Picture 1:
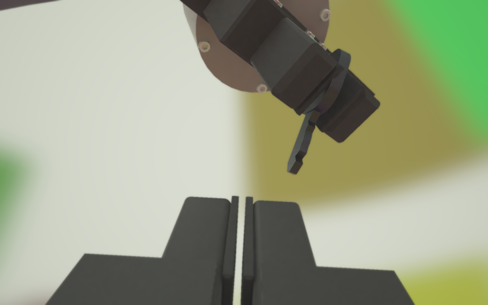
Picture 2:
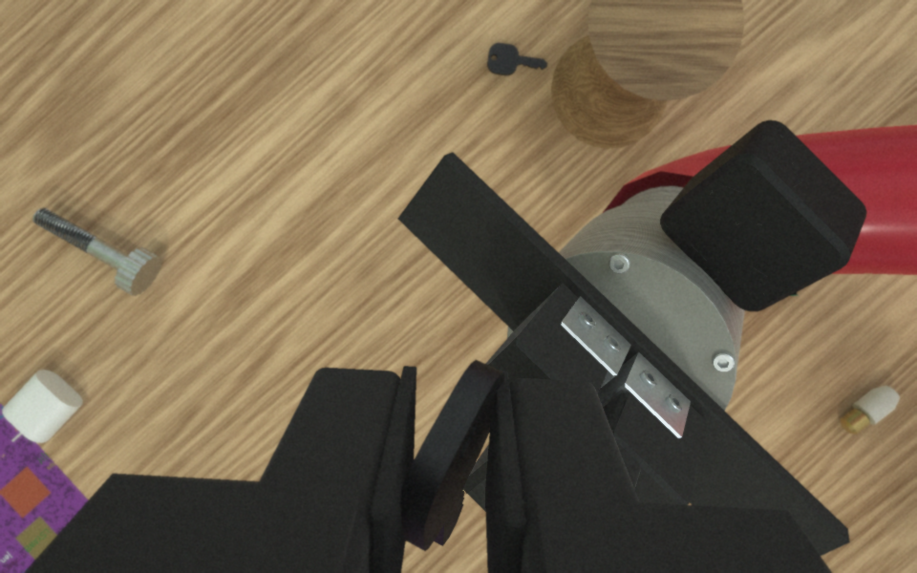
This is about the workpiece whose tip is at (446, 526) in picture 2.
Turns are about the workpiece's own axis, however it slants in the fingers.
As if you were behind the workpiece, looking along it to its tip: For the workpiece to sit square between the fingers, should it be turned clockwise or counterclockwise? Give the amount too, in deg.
24.4 degrees counterclockwise
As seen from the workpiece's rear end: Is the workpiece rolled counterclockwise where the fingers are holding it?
no
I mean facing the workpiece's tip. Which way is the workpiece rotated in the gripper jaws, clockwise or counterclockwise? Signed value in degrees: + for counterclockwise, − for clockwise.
24.4
